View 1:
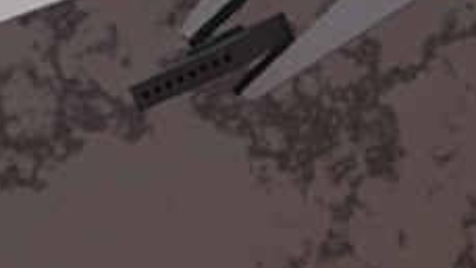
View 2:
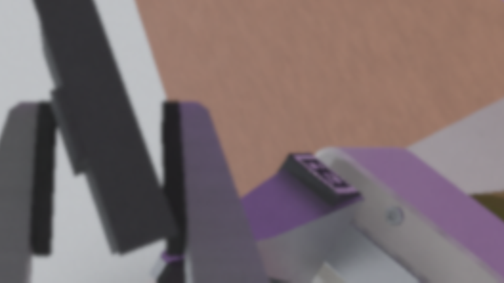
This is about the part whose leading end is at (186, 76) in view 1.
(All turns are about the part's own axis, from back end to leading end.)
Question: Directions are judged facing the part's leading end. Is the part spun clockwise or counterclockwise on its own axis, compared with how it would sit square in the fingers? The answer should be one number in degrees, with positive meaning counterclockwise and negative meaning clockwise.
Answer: -20

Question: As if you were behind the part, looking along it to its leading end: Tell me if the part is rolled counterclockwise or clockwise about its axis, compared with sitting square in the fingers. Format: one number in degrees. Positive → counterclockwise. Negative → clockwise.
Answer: 20

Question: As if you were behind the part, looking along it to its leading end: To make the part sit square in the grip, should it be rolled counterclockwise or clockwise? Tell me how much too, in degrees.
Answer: 20° clockwise

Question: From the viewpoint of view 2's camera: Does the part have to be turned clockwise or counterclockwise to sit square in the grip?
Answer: Clockwise
